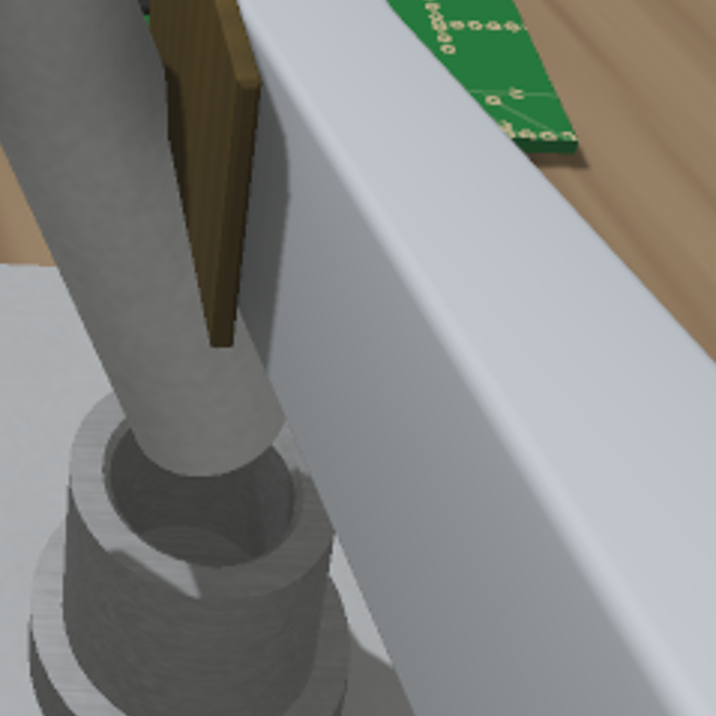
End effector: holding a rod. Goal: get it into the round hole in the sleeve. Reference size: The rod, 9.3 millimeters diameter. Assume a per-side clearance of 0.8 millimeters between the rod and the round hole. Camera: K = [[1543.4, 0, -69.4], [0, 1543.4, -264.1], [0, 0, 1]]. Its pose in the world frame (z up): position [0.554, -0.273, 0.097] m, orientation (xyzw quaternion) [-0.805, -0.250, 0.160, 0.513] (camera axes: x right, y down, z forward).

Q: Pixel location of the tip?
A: x=209, y=404
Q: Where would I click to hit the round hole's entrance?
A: x=202, y=476
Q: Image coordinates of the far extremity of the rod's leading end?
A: x=213, y=338
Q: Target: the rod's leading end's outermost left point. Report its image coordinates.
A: x=132, y=408
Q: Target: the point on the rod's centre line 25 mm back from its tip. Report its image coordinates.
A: x=66, y=68
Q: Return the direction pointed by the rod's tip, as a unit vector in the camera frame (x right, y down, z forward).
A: [0.36, 0.85, 0.39]
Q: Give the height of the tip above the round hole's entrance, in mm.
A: 6.5 mm
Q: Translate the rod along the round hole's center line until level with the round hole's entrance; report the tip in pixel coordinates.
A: x=201, y=484
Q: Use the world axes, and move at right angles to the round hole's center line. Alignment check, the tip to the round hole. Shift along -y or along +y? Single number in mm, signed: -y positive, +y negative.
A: -0.5
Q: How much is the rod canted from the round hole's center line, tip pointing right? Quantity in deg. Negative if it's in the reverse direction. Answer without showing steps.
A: 20
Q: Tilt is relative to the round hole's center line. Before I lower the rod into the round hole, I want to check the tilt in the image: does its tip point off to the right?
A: Yes
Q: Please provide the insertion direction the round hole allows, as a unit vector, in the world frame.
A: [0.00, 0.00, -1.00]
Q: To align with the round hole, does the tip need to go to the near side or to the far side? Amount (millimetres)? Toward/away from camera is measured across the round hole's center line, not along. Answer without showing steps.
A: far side, 0.5 mm
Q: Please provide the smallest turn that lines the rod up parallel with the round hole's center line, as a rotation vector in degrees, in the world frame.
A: [-12, 18, 0]
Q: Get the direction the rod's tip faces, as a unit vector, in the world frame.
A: [0.30, 0.20, -0.93]
